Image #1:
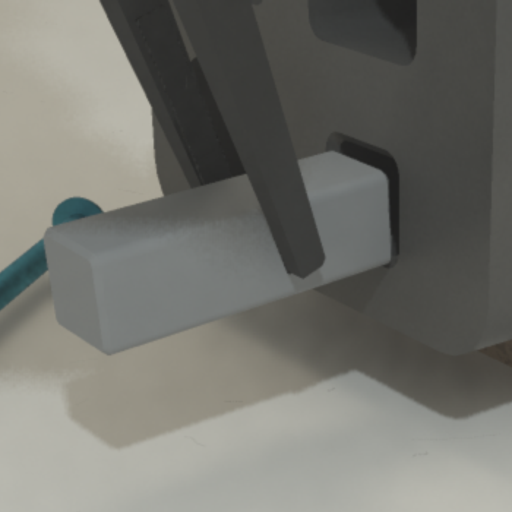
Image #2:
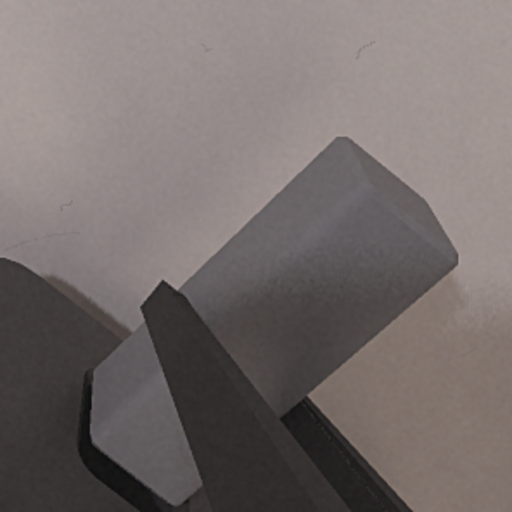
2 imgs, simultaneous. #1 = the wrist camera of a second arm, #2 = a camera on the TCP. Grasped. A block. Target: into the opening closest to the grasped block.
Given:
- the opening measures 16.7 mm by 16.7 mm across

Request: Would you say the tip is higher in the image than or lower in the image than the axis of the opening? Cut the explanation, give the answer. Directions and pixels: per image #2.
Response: Higher
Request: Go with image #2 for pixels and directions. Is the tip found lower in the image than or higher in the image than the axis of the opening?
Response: Higher
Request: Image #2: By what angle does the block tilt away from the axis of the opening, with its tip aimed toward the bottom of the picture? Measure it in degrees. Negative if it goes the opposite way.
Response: +1.9
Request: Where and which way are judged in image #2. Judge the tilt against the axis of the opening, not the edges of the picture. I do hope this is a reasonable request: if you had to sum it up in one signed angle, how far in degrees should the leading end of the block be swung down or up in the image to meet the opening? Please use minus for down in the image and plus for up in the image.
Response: +1.9°
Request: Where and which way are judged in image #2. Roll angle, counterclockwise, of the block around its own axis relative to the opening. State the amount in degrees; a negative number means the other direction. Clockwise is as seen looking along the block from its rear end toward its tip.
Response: -0.7
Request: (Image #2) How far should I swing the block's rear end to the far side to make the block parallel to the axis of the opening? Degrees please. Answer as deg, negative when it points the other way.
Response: -3.2
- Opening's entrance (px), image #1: [361, 199]
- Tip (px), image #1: [363, 205]
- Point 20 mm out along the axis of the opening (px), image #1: [259, 222]
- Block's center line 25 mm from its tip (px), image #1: [233, 244]
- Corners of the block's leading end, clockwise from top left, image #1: [335, 153], [388, 175], [392, 258], [340, 234]
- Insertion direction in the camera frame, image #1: [0.73, -0.26, 0.63]
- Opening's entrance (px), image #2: [135, 448]
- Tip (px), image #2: [131, 437]
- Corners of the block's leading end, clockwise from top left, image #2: [94, 375], [168, 432], [171, 506], [90, 443]
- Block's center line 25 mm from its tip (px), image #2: [252, 327]
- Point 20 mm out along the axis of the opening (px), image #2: [231, 367]
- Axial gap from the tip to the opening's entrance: 0.6 mm
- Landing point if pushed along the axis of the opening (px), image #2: [128, 440]
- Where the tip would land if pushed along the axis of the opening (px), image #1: [366, 205]
